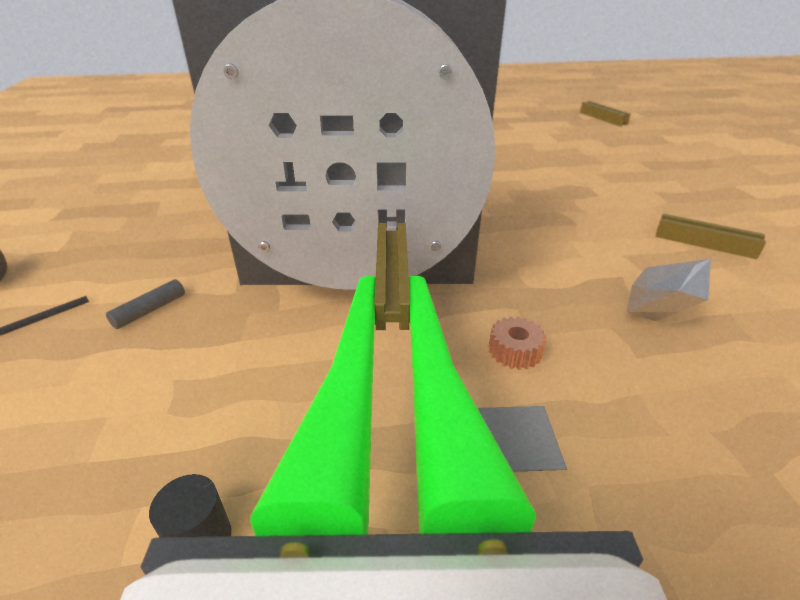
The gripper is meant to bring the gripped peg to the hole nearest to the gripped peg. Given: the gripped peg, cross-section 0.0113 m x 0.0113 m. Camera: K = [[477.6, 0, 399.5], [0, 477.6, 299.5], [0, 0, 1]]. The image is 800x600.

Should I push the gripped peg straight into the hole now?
Yes. It's lined up and straight, so guide it straight in.
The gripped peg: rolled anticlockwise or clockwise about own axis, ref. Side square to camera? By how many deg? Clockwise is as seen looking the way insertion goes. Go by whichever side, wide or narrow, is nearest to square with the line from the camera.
0.0°
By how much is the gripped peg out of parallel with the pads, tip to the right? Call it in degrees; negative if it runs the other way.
0.0
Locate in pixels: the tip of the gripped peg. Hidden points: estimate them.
x=391, y=234
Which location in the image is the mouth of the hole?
x=391, y=222
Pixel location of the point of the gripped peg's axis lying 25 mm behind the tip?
x=392, y=267
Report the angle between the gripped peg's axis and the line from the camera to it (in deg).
29.0°
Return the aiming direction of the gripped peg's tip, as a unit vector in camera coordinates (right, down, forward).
[-0.02, -0.60, 0.80]
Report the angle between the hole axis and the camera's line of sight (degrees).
27.5°
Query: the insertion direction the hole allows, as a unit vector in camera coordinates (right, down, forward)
[-0.02, -0.60, 0.80]
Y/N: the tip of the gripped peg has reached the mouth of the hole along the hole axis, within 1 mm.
no
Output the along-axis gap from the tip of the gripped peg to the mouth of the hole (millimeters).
11.3 mm
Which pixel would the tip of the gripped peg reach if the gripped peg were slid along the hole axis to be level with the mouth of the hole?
x=391, y=222
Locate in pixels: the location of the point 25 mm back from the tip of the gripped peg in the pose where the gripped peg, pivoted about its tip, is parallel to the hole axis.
x=392, y=267
